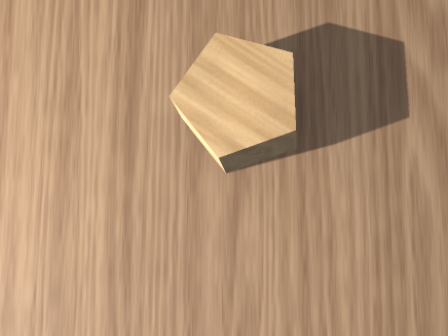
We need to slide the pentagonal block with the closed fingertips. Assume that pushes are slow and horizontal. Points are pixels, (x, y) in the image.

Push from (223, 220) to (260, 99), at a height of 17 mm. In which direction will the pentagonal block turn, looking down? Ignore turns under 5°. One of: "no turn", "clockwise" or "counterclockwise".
counterclockwise
